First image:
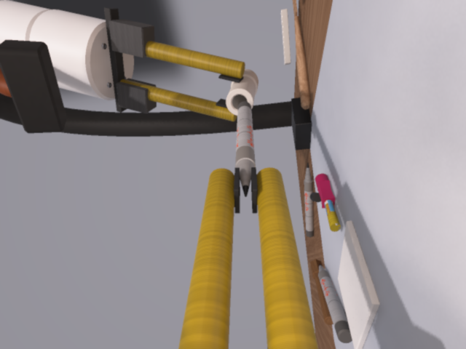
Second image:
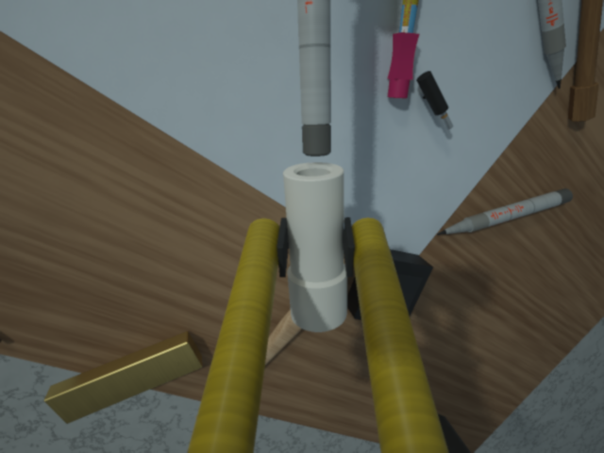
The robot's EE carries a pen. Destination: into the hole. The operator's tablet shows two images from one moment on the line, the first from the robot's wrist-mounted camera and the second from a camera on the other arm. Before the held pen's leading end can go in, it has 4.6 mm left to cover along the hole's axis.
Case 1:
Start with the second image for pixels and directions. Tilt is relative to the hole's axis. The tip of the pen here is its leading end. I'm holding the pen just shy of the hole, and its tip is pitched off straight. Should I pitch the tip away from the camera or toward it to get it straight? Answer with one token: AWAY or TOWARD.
AWAY
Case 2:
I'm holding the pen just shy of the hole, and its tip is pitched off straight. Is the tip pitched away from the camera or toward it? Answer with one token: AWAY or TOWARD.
TOWARD
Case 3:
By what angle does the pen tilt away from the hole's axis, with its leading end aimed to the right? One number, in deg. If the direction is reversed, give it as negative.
-1
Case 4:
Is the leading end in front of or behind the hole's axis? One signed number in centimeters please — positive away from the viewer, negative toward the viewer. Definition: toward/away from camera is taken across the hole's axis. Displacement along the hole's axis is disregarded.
0.48
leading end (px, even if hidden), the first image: [244, 107]
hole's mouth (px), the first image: [239, 102]
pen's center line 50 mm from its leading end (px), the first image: [244, 134]
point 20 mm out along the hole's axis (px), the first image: [237, 111]
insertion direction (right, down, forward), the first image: [0.10, -0.55, 0.83]
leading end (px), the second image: [317, 154]
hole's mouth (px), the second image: [313, 170]
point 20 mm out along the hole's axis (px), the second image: [311, 114]
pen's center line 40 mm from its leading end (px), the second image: [314, 34]
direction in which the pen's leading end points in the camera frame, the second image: [0.03, 0.93, 0.37]
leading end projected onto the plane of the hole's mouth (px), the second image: [317, 166]
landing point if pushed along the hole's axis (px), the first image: [245, 105]
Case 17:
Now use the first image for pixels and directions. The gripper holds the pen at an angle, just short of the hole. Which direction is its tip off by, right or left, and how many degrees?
Left, 5 degrees
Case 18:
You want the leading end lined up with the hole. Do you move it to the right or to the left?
left
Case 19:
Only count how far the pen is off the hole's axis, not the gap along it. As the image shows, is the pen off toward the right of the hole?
Yes
